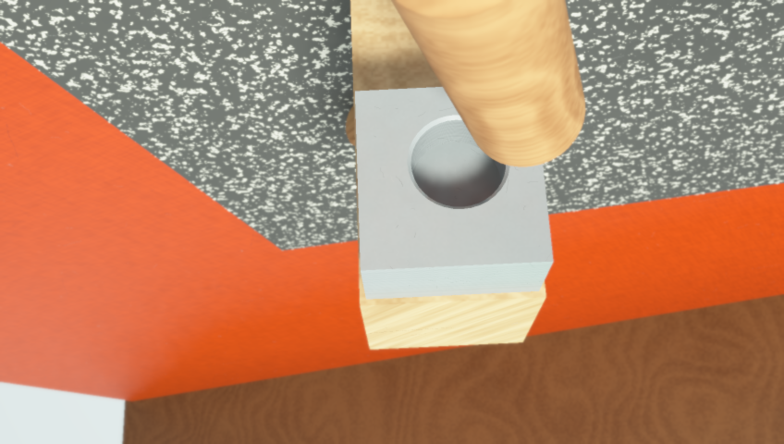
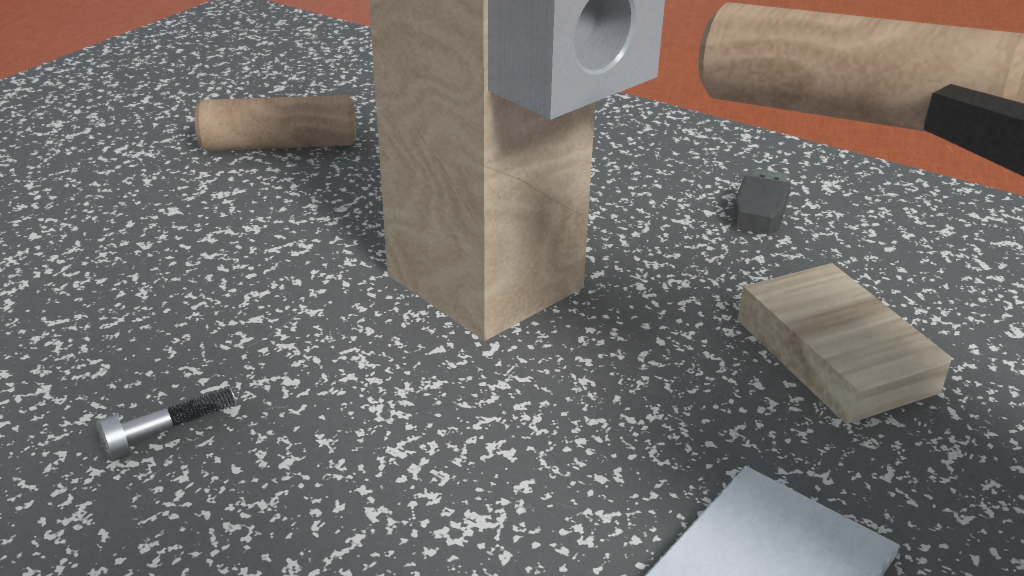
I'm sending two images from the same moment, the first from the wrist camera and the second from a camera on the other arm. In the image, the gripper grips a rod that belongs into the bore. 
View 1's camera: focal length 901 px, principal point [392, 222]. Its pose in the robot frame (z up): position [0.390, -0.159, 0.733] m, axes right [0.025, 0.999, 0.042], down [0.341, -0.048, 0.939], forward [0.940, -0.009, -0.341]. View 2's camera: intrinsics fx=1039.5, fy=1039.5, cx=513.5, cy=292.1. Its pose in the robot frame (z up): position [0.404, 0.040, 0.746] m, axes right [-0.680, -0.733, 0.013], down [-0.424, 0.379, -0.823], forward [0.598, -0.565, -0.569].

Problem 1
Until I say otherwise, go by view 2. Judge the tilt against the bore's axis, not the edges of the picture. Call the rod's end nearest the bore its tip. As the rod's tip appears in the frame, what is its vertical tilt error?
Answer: Tip tilted down

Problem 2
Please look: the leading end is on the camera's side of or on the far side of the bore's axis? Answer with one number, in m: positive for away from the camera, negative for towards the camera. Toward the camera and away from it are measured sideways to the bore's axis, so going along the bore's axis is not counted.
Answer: -0.0125

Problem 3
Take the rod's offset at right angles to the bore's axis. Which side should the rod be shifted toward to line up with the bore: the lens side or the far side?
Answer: the far side

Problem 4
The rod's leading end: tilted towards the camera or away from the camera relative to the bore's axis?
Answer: towards

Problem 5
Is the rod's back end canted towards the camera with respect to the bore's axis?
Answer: no

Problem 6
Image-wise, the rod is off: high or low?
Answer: High

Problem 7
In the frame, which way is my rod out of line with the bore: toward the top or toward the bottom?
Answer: top
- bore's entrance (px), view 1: [458, 161]
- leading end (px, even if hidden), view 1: [527, 114]
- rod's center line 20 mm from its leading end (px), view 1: [509, 69]
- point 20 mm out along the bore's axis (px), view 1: [463, 119]
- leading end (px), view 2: [713, 50]
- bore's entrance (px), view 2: [605, 30]
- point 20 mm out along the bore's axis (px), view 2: [668, 53]
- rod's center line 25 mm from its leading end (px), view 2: [830, 65]
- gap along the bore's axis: 0.0395 m
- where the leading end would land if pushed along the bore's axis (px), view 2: [580, 2]
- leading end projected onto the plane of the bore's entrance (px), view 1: [505, 198]

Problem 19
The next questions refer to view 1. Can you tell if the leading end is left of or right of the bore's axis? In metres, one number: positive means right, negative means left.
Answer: 0.0113

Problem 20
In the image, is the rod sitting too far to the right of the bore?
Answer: Yes
